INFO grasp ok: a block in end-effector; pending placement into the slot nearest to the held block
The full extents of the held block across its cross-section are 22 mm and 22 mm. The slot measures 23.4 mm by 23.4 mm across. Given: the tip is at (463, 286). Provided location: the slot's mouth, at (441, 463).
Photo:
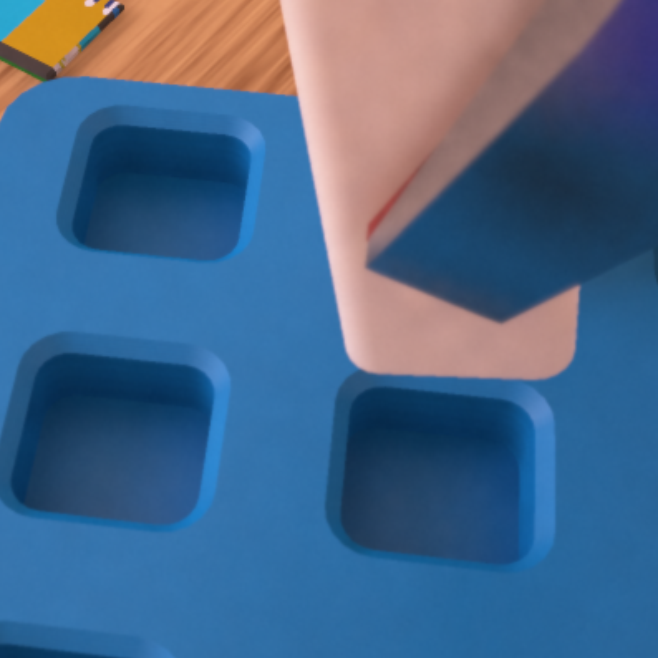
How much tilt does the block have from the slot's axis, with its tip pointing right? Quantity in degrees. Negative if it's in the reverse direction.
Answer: 10

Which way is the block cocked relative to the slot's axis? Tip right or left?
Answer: right

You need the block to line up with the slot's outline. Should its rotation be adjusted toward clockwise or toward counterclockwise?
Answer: It should be adjusted toward counterclockwise.

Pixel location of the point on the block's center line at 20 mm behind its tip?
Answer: (456, 150)

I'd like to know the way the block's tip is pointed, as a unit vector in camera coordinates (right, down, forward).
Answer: [0.19, 0.52, 0.83]

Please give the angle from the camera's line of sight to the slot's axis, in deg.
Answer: 31

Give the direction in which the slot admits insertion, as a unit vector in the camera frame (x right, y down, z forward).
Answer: [0.00, 0.53, 0.85]

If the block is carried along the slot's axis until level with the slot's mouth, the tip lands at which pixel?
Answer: (419, 457)
